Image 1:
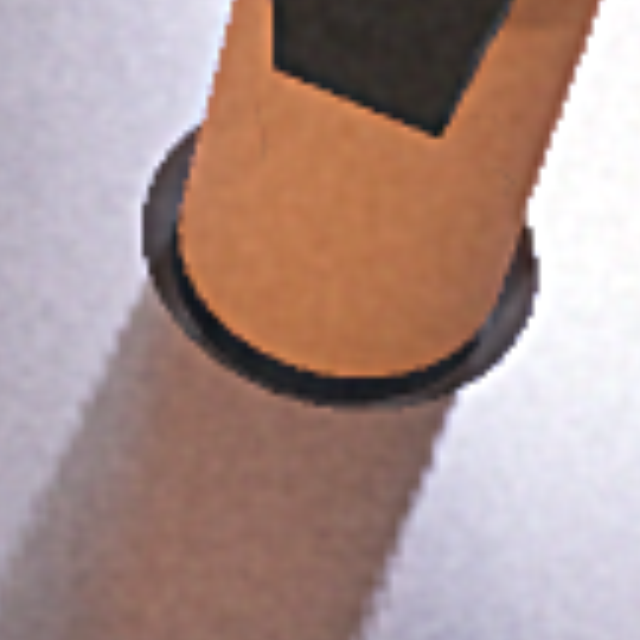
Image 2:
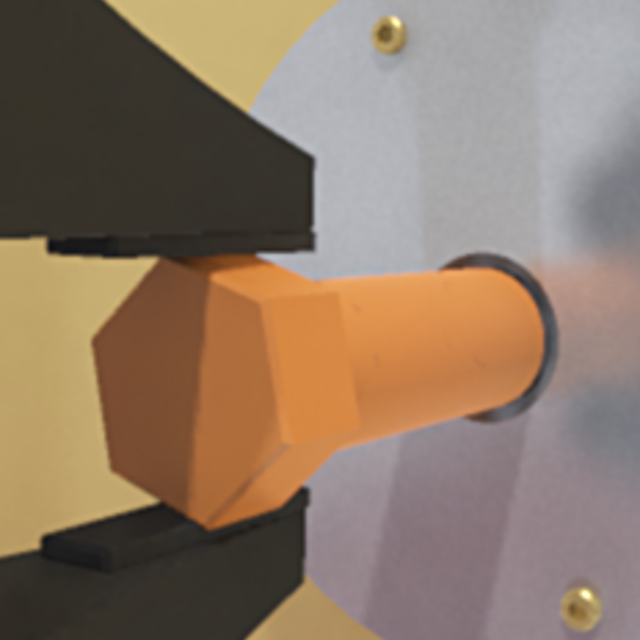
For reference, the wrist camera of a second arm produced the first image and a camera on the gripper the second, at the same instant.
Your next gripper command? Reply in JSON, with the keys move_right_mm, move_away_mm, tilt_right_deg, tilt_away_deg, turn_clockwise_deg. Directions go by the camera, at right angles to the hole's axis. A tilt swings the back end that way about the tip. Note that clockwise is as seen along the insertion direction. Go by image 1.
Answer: {"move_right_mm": 0.0, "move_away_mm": 0.0, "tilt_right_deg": 0, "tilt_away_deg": 0, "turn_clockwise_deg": 0}
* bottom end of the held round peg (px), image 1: [340, 244]
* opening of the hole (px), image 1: [339, 246]
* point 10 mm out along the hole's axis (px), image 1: [378, 117]
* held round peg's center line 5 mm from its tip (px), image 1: [359, 181]
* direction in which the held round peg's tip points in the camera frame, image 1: [-0.03, 0.59, 0.81]
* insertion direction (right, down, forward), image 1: [-0.03, 0.59, 0.81]
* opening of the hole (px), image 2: [483, 337]
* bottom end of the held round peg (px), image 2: [482, 337]
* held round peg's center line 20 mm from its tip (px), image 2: [378, 355]
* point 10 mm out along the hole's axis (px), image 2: [434, 345]
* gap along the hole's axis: 0.2 mm
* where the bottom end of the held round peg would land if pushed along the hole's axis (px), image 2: [483, 337]
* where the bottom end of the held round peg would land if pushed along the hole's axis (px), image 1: [339, 246]
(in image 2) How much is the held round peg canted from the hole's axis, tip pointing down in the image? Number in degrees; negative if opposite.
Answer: 0
